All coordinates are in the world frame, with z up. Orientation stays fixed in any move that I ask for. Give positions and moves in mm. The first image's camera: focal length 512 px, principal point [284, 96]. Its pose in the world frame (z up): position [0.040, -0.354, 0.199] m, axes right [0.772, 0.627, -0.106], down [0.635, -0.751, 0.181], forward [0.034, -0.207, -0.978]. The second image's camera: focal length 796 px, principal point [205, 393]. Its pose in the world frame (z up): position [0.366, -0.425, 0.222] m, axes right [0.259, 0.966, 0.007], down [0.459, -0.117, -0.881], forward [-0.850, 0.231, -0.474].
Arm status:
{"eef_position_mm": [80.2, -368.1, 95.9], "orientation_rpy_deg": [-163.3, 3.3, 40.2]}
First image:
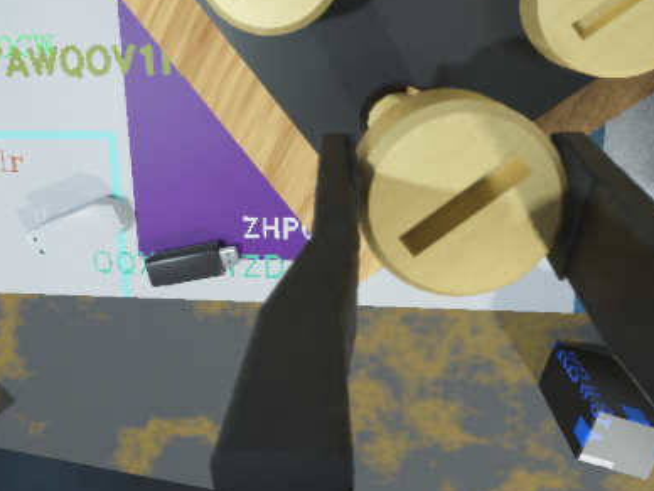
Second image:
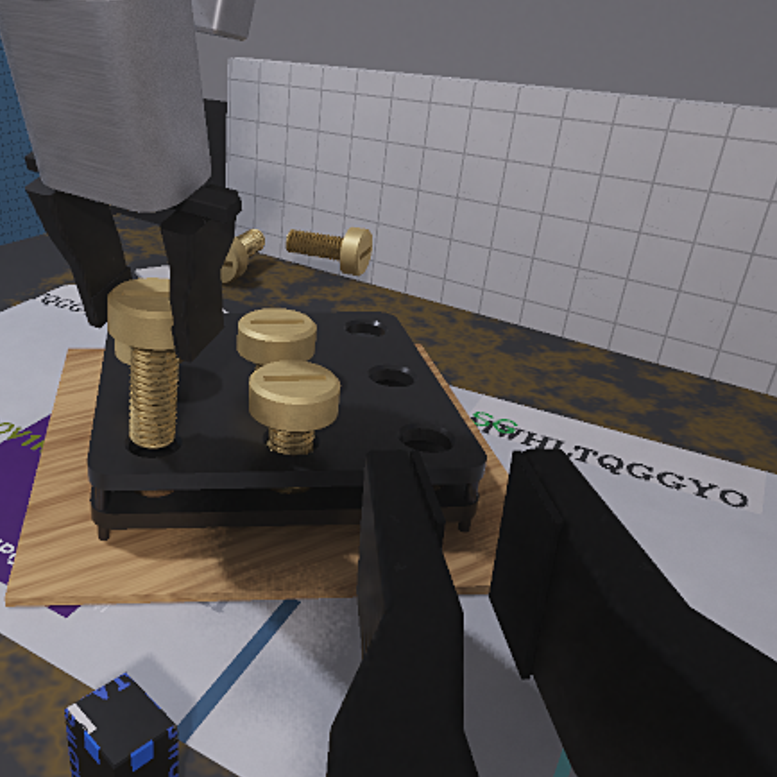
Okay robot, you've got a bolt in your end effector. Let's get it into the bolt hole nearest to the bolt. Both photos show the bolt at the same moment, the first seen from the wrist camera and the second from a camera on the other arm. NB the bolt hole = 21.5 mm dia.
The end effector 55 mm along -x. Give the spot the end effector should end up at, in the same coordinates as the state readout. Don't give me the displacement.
[25.2, -368.1, 95.9]
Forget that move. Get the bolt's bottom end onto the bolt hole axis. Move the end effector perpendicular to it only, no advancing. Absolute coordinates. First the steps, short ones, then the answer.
Now at [80.2, -368.1, 95.9]
Move by [-0.2, 0.3, 0.0]
x: 80.2 - 0.2 = 80.0
y: -368.1 + 0.3 = -367.8
z: 95.9 + 0.0 = 95.9
So: [80.0, -367.8, 95.9]
